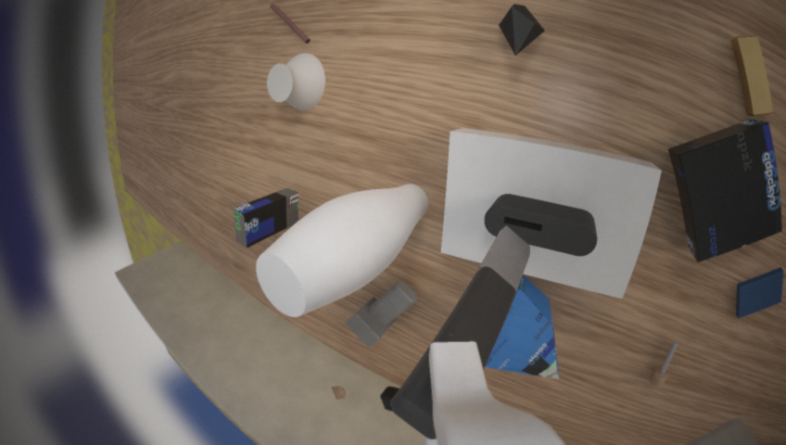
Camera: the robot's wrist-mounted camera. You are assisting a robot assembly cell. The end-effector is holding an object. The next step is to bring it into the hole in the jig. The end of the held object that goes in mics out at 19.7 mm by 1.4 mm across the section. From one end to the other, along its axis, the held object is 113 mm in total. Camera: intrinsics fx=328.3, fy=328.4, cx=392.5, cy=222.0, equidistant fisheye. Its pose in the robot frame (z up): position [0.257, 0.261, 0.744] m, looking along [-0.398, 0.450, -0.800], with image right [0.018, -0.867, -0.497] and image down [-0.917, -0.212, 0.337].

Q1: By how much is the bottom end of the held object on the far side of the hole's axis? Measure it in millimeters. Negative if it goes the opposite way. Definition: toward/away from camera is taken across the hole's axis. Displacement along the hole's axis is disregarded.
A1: 2.0
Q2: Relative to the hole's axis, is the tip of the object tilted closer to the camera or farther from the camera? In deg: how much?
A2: closer, 6°
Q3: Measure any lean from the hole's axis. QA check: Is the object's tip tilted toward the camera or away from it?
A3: The tip is tilted 6° toward the camera.
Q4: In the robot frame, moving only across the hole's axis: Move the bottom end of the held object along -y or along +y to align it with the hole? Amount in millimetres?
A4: 0.0 mm
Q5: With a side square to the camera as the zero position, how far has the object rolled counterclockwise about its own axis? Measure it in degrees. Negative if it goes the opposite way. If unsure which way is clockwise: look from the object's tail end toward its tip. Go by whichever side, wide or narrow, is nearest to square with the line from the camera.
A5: -18
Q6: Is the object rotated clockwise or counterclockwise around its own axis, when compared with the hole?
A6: clockwise
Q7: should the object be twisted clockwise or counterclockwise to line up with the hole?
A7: counterclockwise
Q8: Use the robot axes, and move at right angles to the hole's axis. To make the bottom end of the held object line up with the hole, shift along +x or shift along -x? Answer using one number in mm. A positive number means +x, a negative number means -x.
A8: 2.0
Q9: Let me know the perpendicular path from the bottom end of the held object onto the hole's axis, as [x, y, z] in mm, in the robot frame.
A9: [2.0, 0.0, 0.0]
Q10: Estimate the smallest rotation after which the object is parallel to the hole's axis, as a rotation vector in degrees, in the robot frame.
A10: [1, 6, 0]
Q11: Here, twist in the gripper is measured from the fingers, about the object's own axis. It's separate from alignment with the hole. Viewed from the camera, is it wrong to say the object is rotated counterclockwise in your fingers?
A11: Yes
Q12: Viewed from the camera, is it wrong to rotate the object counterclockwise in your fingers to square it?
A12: No
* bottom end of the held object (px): [518, 236]
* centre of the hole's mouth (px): [522, 223]
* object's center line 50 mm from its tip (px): [491, 293]
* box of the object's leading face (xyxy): [505, 225, 530, 247]
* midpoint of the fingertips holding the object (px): [446, 374]
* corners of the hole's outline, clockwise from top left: [504, 216], [542, 224], [541, 231], [503, 222]
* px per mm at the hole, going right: 1.8
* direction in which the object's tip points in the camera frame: [0.52, -0.42, 0.75]
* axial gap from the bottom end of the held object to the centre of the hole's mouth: 13.7 mm
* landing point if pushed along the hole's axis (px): [522, 227]
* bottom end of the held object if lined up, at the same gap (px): [518, 232]
